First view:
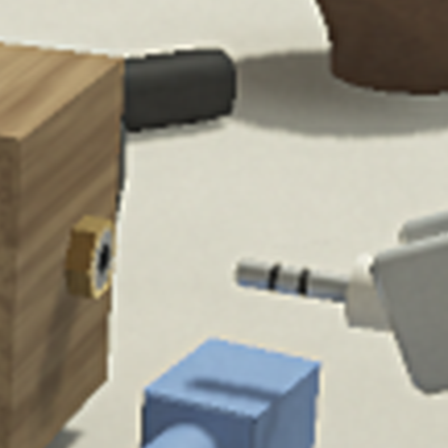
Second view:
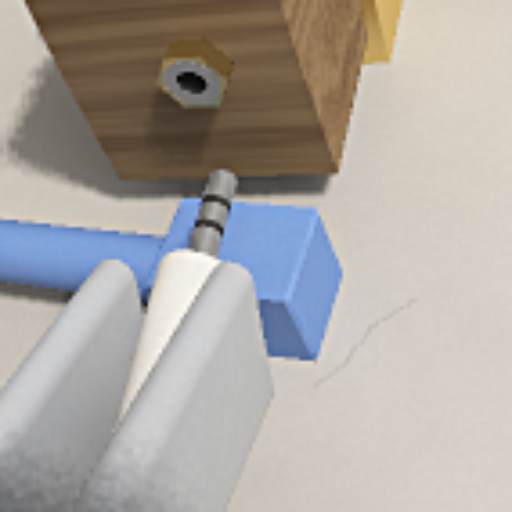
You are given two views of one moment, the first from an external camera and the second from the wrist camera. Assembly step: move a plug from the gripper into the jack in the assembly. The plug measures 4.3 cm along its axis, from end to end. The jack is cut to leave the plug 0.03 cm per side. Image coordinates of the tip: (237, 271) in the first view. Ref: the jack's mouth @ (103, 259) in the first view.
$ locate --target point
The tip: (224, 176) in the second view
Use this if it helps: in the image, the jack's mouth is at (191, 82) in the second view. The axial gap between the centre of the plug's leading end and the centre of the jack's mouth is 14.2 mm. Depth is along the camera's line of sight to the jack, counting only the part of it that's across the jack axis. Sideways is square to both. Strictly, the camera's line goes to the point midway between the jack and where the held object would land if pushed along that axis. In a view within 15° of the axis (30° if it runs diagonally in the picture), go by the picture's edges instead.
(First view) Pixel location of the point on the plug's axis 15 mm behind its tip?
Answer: (363, 292)
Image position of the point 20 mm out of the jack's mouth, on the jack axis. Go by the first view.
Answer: (268, 286)
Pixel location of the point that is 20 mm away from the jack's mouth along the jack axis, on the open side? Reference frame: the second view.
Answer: (149, 206)
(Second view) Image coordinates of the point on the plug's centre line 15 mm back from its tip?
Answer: (194, 281)
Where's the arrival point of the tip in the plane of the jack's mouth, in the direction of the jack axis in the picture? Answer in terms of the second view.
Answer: (250, 90)
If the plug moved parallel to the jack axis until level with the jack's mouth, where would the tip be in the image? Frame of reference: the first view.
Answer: (123, 253)
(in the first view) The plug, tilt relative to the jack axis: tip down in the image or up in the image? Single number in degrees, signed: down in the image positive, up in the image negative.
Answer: 0
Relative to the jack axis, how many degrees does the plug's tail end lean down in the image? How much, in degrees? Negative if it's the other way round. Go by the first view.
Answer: 0
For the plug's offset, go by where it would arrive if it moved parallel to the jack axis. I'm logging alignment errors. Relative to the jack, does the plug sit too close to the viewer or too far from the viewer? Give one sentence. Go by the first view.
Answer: It sits too far from the viewer.
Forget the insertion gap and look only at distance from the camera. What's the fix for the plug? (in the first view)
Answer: Move it toward the camera.
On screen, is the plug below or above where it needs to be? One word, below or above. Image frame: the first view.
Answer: above
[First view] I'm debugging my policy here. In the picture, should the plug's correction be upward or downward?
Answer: Downward
